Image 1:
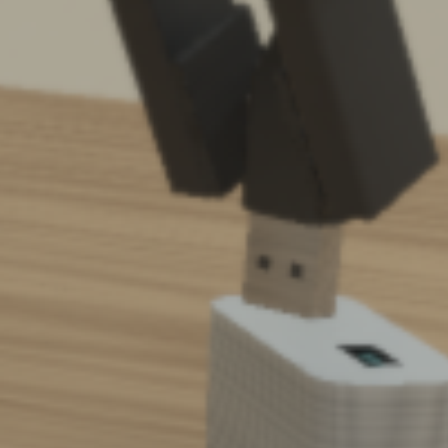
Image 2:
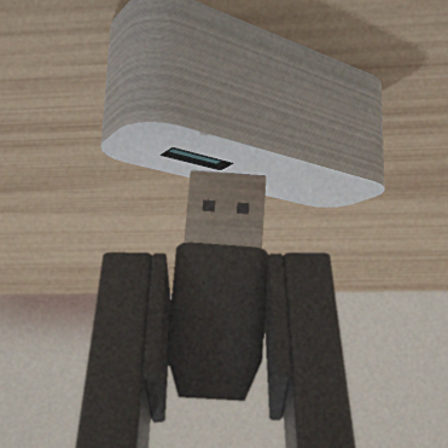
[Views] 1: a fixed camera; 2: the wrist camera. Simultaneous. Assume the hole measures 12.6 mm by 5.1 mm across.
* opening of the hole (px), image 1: [369, 355]
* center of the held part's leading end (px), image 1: [287, 309]
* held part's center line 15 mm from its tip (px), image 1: [298, 191]
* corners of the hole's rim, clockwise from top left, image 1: [334, 345], [372, 344], [405, 365], [366, 366]
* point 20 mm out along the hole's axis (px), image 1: [377, 198]
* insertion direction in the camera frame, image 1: [-0.01, 0.95, 0.32]
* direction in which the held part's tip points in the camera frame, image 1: [-0.05, 0.94, 0.33]
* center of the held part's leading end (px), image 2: [228, 176]
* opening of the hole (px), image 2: [197, 159]
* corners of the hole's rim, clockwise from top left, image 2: [158, 155], [172, 146], [235, 163], [220, 170]
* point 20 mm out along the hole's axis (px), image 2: [192, 270]
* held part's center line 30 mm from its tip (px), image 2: [214, 367]
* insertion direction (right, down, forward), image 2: [0.02, -0.97, 0.23]
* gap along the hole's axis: 6.4 mm
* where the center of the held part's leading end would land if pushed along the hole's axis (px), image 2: [229, 139]
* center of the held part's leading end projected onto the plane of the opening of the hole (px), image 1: [285, 359]

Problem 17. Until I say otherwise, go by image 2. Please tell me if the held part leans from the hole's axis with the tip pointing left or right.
right

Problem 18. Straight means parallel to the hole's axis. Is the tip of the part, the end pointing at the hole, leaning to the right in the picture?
Yes

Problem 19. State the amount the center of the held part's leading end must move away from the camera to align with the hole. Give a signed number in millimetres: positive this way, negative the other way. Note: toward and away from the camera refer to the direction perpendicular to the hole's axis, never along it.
10.0

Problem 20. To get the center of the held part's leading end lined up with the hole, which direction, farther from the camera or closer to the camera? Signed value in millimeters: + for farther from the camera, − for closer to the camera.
10.0

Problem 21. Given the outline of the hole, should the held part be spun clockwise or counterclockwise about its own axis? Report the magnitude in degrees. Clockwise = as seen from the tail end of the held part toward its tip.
clockwise, 31 deg

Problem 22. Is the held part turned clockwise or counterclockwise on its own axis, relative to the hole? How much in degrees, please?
counterclockwise, 31 deg

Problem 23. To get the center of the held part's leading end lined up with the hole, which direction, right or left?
left

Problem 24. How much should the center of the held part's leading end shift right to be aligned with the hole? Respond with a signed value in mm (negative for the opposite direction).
-5.3

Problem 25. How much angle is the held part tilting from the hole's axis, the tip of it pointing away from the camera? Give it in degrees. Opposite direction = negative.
-1

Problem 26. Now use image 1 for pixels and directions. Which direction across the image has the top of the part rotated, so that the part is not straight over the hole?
Right

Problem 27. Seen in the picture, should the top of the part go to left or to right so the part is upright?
left
